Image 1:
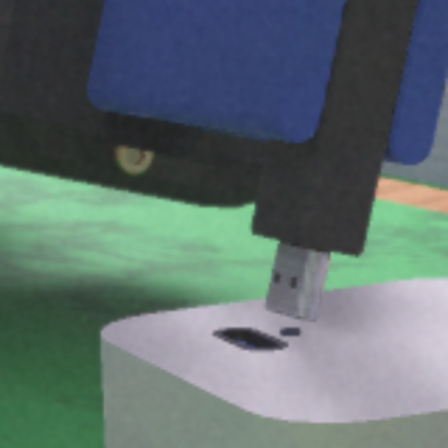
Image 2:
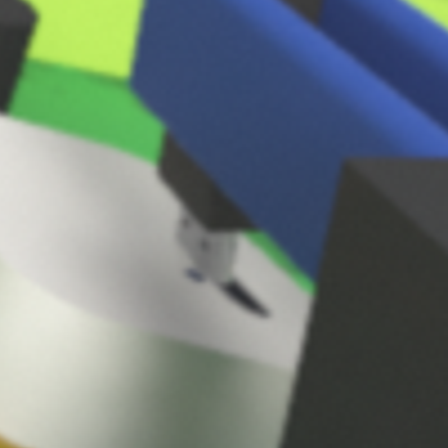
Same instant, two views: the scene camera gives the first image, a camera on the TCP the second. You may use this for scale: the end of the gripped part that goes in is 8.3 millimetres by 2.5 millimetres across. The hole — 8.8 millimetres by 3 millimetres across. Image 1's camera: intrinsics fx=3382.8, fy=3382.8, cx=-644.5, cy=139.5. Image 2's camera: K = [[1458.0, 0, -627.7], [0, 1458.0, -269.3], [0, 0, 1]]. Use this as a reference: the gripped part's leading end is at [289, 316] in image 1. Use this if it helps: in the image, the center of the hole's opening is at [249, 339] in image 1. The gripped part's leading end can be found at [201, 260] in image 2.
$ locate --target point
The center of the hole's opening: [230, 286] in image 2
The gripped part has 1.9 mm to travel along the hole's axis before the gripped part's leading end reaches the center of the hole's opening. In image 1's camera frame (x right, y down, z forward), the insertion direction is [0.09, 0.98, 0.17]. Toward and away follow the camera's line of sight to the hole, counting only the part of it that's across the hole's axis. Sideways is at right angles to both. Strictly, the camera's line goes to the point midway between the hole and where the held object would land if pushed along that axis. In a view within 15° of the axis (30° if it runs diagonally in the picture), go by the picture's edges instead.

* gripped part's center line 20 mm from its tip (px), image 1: [332, 115]
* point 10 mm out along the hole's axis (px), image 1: [245, 239]
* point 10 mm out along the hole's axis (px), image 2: [270, 206]
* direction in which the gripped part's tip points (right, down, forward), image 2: [0.00, 0.96, 0.29]
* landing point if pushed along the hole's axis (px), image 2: [194, 275]
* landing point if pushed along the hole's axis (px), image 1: [290, 335]
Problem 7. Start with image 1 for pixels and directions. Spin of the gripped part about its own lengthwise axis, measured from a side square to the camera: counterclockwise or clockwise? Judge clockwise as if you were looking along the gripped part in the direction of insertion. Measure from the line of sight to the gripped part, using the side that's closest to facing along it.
counterclockwise
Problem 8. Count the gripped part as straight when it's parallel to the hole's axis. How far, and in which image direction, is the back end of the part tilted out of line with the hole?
14° to the right
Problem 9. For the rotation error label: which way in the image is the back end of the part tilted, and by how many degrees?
Right, 14°
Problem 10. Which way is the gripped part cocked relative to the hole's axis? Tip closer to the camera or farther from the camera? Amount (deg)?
11° closer
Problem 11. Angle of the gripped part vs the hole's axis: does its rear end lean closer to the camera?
no
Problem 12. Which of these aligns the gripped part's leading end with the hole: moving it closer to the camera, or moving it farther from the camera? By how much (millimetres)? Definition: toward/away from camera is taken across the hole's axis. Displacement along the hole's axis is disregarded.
1.4 mm closer
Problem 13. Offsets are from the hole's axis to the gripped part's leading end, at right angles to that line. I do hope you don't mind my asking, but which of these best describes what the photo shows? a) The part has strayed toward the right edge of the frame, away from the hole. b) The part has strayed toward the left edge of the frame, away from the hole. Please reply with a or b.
a
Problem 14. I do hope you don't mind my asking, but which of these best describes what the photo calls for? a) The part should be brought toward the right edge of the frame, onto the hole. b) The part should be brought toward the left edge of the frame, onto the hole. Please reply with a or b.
b
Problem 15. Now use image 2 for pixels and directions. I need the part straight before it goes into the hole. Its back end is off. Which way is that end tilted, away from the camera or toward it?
Toward the camera.
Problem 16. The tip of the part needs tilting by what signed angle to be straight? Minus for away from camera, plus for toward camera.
+15°
